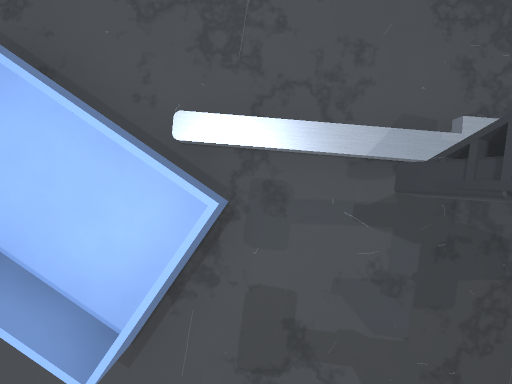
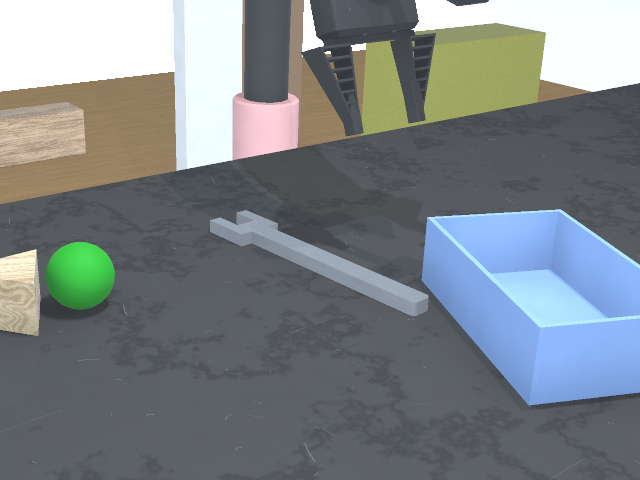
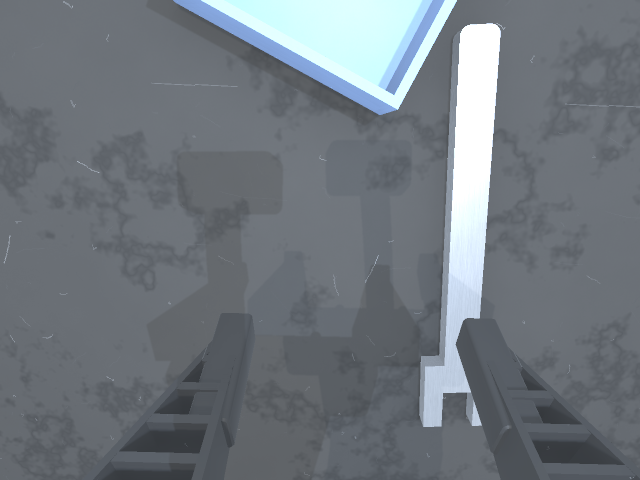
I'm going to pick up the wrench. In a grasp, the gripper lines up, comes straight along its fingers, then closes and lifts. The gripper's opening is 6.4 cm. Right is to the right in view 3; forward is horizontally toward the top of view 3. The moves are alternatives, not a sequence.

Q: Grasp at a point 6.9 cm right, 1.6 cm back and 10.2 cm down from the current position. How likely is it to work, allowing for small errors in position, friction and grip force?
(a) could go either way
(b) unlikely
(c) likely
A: c

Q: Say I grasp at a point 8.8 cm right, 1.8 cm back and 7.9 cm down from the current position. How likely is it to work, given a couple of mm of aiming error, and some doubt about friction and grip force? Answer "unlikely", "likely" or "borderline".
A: unlikely

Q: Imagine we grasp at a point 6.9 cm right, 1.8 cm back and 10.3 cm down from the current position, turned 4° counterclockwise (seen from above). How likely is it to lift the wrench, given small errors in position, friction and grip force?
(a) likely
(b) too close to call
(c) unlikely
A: a

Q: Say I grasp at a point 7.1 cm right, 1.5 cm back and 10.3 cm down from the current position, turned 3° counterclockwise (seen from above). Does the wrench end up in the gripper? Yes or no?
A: Yes

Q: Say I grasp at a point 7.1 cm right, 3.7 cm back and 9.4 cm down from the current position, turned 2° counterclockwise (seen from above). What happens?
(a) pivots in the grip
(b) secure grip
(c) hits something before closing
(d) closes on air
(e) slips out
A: d

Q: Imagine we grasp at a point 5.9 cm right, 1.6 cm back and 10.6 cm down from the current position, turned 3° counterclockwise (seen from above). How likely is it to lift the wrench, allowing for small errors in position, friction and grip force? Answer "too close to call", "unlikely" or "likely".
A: likely

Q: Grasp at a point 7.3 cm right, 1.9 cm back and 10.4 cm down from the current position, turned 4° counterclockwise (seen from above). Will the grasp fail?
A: No

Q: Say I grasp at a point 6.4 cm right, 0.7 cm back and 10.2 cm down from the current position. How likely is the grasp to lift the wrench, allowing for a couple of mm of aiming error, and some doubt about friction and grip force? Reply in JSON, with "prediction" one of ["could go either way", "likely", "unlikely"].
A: {"prediction": "likely"}
